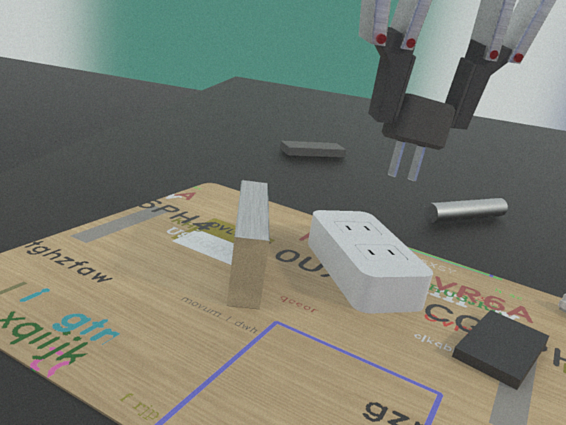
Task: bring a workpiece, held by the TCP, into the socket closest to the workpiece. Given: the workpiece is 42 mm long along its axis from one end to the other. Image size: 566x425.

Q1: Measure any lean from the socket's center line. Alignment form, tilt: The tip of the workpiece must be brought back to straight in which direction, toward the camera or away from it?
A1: The tip must be brought back 11.4° away from the camera.
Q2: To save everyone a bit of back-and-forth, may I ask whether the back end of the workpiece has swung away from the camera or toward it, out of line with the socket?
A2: Away
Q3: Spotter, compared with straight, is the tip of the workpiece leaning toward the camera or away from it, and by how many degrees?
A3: Toward the camera, 11.4°
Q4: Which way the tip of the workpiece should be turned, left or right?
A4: It should be turned to the right.
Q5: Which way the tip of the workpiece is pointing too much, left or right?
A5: It points too much to the left.
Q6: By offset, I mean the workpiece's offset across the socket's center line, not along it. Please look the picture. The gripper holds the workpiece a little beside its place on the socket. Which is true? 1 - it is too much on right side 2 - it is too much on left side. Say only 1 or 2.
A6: 1
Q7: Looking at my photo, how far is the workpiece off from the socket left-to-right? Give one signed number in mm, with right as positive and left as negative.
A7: +1.8 mm
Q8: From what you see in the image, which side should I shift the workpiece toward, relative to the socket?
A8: The left
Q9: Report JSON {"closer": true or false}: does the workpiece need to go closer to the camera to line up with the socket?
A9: {"closer": false}
